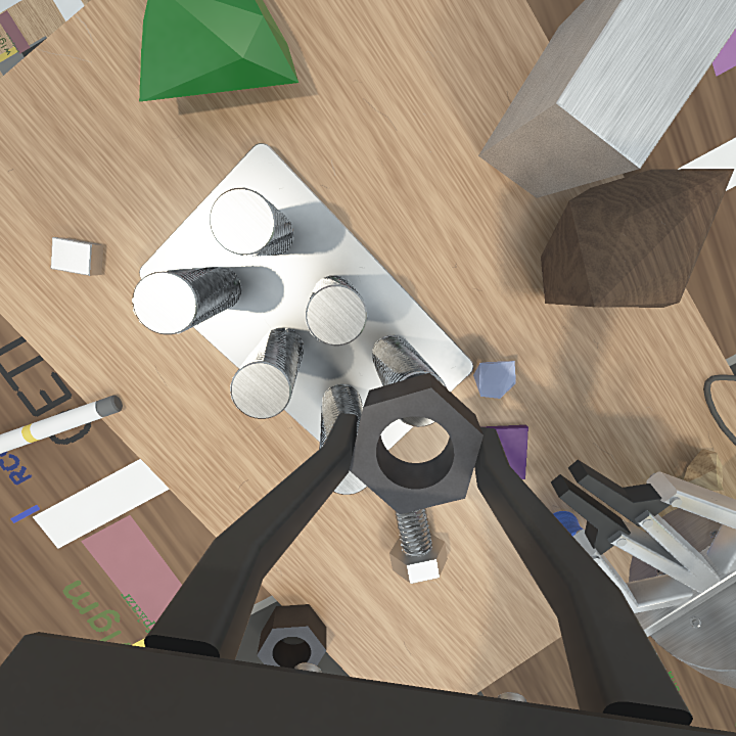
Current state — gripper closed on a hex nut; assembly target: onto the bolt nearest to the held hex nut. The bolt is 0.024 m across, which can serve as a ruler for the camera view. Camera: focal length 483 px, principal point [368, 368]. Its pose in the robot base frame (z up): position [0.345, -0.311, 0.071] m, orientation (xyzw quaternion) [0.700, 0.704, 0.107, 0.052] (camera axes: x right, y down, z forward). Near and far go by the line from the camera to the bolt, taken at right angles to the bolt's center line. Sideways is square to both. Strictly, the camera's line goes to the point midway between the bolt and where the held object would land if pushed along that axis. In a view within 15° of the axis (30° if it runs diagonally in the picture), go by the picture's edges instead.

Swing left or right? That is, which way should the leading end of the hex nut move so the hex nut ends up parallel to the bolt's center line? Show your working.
Leading end at [414, 430]
20 mm back along its center line: [414, 452]
If it were straight, that would be at [425, 452]
The difference has a component of 9.5 px left
At about 3.14 px/mm, that's 9.5 / 3.14 = 3.0 mm
Its rear end leans asin(3.0 / 20) = 9° that way, so its leading end points right
=> left
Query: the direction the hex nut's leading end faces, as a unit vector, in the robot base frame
[0.00, 0.17, -0.98]
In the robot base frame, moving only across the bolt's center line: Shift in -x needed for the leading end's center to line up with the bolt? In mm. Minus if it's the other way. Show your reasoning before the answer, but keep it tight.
Move right ≈ 7.6 mm, along [-0.50, 0.87, 0.00]
Move away from the camera ≈ -2.6 mm, along [0.87, 0.50, 0.00]
x: 7.6 × -0.5 + -2.6 × 0.87 = -6.1 mm
=> 6.1
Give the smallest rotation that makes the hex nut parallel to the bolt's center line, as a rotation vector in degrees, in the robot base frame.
[-10, 0, 0]
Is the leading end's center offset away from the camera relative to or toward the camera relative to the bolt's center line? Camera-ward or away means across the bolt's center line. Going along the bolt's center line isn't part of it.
away
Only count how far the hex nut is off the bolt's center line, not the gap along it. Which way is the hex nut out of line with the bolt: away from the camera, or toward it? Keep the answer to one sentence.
It is out of line away from the camera.
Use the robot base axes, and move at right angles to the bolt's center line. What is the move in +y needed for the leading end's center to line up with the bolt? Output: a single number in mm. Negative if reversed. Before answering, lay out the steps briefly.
Move right ≈ 7.6 mm, along [-0.50, 0.87, 0.00]
Move away from the camera ≈ -2.6 mm, along [0.87, 0.50, 0.00]
y: 7.6 × 0.87 + -2.6 × 0.5 = 5.3 mm
=> 5.3
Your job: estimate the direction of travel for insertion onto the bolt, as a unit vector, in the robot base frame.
[0.00, 0.00, -1.00]
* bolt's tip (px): [420, 400]
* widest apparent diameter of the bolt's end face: 55 px
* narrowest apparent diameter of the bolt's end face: 52 px
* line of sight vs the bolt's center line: 20 degrees
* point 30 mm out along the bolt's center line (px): [437, 425]
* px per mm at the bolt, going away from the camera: 2.4
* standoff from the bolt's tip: 18.5 mm
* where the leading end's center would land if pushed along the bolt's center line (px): [406, 414]
